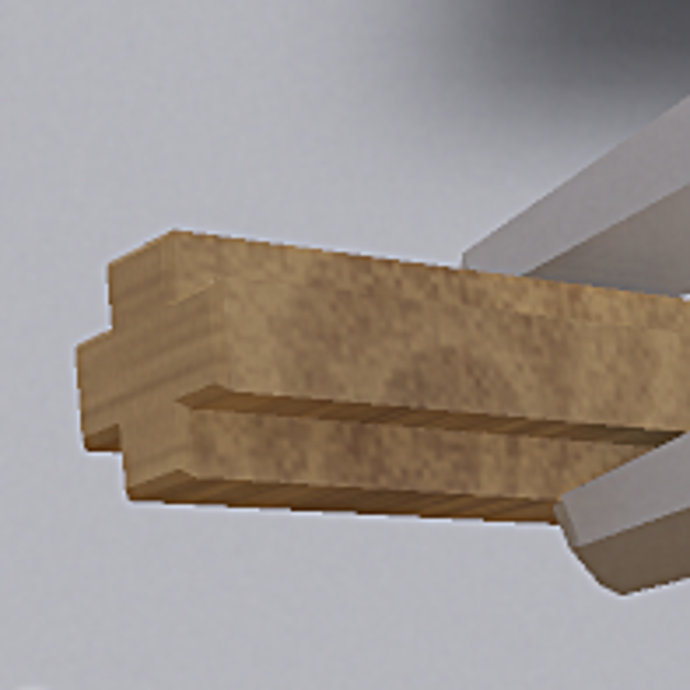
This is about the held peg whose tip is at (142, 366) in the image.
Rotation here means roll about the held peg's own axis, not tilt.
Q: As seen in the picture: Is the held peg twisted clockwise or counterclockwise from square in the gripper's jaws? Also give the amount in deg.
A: 19° clockwise

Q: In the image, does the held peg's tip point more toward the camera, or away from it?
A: toward

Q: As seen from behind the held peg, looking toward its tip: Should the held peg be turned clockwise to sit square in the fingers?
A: yes
